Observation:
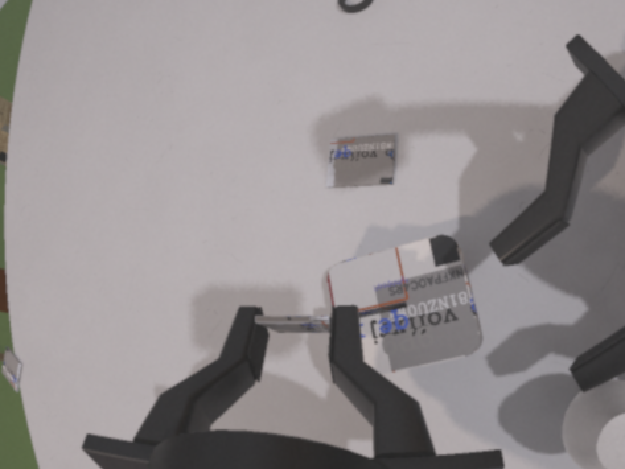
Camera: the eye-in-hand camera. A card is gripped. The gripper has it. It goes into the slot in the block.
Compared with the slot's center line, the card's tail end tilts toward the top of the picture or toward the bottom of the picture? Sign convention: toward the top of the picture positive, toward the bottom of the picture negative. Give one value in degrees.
7

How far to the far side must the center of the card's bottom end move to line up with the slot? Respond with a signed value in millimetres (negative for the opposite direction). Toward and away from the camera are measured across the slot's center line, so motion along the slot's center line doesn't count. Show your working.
Leading end at [309, 330], slot at [376, 311]
Gap along the axis ≈ 7.0 mm
Pushed straight in, it lands at [317, 331]
Its miss has a component of 56.6 px to the far side
Scale that way ≈ 2.37 px/mm
Offset = 56.6 / 2.37 = 23.9 mm
Answer: -23.9

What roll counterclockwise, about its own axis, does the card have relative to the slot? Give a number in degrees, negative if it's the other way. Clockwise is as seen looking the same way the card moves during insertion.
-9

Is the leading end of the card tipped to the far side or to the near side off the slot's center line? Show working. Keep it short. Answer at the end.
If it were straight, the card would be seen about 26° from end-on
It's seen about 12° from end-on
Its tail end leans 26 - 12 = 14° to the near side, so its leading end points to the far side
Answer: far side
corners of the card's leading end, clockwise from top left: [279, 327], [340, 327], [340, 332], [279, 333]
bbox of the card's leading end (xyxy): [279, 327, 340, 333]
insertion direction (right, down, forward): [0.29, 0.25, 0.93]
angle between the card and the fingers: 54°
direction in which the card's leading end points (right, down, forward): [0.02, 0.34, 0.94]
